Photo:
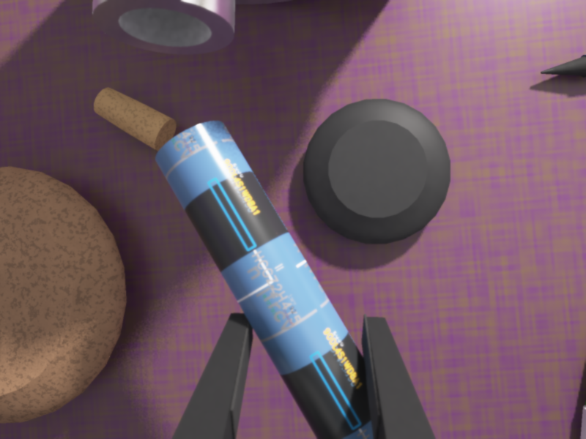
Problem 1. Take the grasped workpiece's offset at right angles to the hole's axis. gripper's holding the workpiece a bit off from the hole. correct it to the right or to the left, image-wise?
to the left
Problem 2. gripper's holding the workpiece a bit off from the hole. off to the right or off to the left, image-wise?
to the right
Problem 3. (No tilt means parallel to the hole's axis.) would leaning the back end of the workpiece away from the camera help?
yes
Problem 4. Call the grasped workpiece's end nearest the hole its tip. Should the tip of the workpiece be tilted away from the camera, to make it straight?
No
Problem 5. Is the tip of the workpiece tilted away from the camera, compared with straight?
Yes
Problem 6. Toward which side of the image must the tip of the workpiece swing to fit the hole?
Right
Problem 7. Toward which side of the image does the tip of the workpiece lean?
Left
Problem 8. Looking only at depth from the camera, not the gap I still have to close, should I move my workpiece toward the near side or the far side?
Toward the near side.
